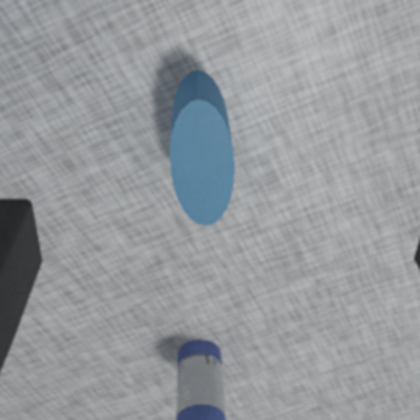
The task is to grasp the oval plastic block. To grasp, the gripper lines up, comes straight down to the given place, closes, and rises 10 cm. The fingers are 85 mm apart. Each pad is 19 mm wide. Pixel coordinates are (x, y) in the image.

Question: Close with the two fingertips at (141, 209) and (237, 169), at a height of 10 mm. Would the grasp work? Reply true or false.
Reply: false
